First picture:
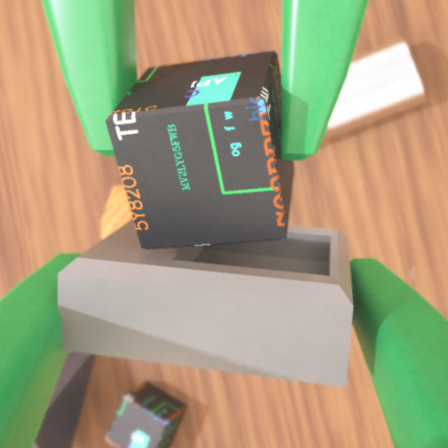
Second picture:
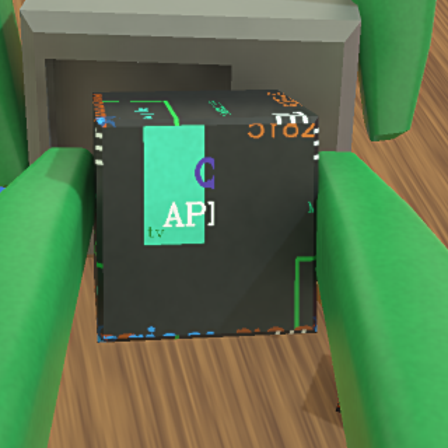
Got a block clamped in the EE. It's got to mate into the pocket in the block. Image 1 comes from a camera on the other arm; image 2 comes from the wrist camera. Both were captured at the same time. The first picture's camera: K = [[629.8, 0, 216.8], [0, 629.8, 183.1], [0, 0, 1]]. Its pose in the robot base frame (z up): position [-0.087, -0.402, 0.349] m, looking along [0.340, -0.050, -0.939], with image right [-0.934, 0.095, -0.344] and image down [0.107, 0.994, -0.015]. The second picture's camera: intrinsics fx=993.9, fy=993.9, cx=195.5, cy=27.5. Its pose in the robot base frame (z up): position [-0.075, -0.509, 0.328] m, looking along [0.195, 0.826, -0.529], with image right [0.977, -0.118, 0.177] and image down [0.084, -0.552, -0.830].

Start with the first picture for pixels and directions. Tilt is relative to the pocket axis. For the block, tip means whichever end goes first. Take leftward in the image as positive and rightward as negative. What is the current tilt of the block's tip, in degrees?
-12.4°
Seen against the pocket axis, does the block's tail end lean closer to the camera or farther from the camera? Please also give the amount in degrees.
17.4 degrees closer
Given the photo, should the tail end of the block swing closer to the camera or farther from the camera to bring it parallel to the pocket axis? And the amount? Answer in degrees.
17.4 degrees farther
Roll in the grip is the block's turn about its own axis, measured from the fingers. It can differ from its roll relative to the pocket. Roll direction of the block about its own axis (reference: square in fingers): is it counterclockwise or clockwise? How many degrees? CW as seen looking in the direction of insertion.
0.8 degrees counterclockwise
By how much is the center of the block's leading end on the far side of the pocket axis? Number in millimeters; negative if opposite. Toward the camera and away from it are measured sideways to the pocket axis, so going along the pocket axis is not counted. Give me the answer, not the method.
3.1
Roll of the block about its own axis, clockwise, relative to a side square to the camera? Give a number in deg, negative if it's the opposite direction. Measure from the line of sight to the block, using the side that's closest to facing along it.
14.4
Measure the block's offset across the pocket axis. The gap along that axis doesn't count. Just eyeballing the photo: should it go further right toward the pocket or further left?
It should go further right.
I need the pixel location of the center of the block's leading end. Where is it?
[224, 209]
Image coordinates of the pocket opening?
[258, 246]
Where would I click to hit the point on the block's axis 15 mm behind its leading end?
[209, 138]
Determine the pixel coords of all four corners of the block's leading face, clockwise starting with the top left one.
[176, 184], [291, 173], [283, 239], [147, 249]
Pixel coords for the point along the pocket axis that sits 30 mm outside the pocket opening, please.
[268, 87]
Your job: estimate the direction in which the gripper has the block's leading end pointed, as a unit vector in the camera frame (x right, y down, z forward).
[0.18, 0.88, 0.44]
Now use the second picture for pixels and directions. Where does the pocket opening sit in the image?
[138, 144]
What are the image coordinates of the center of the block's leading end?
[185, 181]
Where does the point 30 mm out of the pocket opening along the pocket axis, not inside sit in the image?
[110, 266]
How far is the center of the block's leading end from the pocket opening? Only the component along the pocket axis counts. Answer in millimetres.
6.3 mm
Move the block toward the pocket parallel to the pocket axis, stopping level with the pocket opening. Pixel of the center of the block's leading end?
[188, 159]
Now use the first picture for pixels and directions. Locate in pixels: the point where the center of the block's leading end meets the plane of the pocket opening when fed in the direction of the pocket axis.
[222, 240]
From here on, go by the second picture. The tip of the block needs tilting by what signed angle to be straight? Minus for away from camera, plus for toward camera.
+20.2°
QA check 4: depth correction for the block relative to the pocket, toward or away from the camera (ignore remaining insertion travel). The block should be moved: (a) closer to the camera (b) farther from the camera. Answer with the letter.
a
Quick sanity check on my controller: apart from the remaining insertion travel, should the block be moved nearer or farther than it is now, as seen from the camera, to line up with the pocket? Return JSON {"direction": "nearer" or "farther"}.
{"direction": "nearer"}
